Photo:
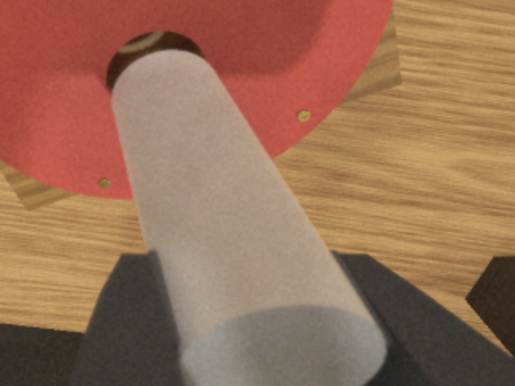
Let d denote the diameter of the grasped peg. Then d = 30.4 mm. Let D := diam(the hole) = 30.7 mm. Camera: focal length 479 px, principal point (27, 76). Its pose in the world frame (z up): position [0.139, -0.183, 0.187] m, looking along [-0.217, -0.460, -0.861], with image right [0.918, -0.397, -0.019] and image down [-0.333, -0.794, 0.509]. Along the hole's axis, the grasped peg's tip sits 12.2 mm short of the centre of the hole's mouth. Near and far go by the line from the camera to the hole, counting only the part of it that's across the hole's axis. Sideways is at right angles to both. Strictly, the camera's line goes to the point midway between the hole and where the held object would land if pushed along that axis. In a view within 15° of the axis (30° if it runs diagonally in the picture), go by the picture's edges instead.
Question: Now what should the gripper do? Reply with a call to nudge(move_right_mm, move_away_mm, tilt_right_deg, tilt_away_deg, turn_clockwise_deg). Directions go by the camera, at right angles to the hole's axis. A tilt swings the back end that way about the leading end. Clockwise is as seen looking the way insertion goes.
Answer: nudge(0.0, 0.1, 0, 0, 0)

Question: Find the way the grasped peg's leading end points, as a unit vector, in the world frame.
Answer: [0.00, 0.00, -1.00]

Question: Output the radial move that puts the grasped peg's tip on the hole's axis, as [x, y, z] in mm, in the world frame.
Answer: [0.0, -0.1, 0.0]

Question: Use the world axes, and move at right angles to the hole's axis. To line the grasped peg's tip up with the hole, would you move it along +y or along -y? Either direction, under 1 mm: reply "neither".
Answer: neither

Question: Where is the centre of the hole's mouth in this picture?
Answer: (155, 75)

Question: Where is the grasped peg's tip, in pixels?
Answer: (164, 97)

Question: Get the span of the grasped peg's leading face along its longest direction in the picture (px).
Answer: 109

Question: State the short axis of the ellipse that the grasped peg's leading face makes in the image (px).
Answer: 86

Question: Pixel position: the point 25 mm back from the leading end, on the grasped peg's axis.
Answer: (188, 153)

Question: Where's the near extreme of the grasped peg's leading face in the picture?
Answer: (147, 55)

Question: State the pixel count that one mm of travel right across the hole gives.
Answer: 3.3

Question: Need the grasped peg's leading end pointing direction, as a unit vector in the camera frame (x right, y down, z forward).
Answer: [0.02, -0.51, 0.86]

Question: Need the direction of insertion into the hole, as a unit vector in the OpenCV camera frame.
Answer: [0.02, -0.51, 0.86]

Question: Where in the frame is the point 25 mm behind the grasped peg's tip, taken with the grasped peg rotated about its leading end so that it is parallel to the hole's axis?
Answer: (188, 153)

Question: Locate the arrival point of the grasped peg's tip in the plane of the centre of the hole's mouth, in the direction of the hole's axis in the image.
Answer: (155, 75)
